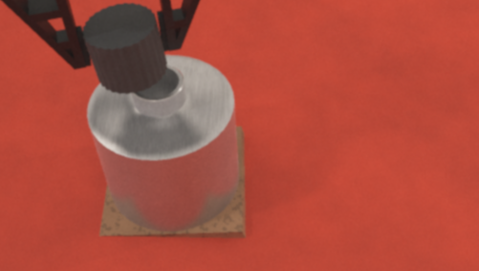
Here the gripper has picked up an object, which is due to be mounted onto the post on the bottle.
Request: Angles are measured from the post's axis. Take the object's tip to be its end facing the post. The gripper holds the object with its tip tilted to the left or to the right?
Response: The tip is tilted to the right.
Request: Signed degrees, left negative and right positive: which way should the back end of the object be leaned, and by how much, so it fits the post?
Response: +3°
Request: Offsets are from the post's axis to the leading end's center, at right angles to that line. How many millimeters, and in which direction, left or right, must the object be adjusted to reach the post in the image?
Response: 8.6 mm, right
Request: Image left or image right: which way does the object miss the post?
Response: Image left
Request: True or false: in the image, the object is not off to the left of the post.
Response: False
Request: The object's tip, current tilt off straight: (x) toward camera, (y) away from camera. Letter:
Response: x
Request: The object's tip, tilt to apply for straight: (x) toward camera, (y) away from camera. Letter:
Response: y
